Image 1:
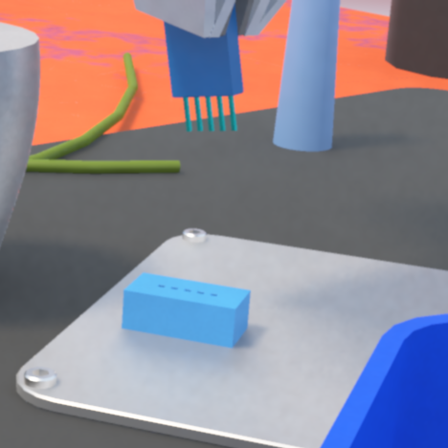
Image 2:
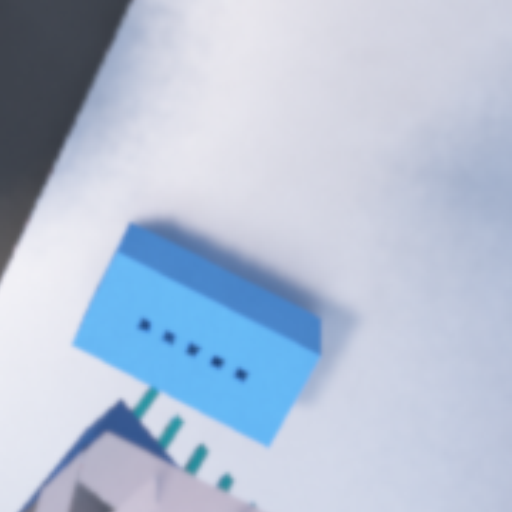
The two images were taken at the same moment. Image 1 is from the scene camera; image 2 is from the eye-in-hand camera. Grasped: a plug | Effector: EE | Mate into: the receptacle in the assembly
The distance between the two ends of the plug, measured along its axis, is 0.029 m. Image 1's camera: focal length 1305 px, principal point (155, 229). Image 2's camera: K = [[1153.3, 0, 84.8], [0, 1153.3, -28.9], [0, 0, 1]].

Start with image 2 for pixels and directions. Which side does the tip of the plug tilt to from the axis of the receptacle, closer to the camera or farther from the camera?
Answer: farther
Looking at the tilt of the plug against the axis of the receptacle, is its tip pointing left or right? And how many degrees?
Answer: 10 degrees right
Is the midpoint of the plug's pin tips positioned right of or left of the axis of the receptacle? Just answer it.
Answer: right
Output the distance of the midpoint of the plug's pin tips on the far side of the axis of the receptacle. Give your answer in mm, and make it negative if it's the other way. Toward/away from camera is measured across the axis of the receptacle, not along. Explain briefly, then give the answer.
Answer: Image 2: tip at (202, 449), receptacle at (193, 350)
Image 1: tip at (211, 131), receptacle at (187, 290)
Let g be the gap along the axis, d the offset away from image 2's camera, and s the offset to the right in image 2
s ≈ 2.2 mm
In image 2 it looks 6.3 mm out along the axis: 0.49 g + 0.87 d - 0.02 s = 6.3
In image 1 it looks 29.7 mm out along the axis: 0.94 g - 0.34 d = 29.7
Solving: g = 28.4 mm, d = -8.7 mm
Final answer: -8.7
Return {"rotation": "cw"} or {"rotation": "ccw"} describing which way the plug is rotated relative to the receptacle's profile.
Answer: {"rotation": "cw"}
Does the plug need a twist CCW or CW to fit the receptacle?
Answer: It needs a 19° twist CCW.
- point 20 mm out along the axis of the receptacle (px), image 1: (195, 186)
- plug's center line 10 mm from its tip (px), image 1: (205, 77)
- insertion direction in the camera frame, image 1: [-0.06, 0.95, 0.29]
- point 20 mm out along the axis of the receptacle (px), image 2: (166, 476)
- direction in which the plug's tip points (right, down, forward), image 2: [0.35, -0.07, 0.93]
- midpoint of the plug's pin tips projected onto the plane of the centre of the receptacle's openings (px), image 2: (231, 273)
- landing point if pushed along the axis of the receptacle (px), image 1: (200, 276)
